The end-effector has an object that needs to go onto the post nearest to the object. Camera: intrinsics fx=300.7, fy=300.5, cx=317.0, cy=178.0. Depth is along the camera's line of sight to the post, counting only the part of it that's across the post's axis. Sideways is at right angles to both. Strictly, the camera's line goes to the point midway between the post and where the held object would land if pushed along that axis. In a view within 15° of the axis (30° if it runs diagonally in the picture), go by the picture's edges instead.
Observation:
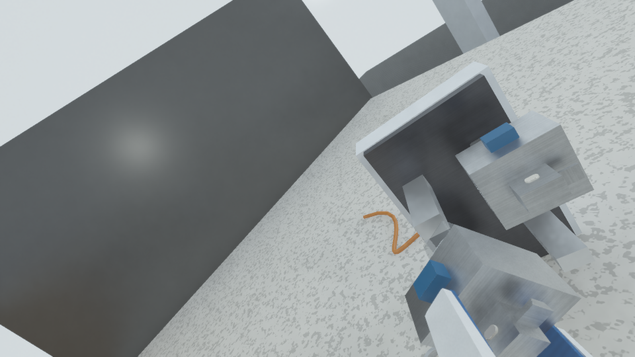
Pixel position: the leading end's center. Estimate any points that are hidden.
(445, 239)
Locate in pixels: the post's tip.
(431, 227)
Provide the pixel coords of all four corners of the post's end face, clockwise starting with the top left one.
(413, 227), (439, 213), (450, 228), (424, 240)
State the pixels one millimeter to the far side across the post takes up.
1.3
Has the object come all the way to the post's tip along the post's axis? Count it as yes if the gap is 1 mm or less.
No
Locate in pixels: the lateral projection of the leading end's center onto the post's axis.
(436, 239)
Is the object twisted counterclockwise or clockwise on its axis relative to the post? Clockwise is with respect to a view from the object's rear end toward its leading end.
Counterclockwise
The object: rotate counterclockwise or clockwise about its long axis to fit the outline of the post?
Clockwise
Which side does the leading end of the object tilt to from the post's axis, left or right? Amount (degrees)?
6 deg left
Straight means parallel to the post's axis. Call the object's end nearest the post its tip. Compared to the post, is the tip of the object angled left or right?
Left.
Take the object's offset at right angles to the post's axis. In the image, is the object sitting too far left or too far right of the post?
Right
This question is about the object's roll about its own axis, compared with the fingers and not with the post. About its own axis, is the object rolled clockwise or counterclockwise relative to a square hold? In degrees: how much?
0 deg
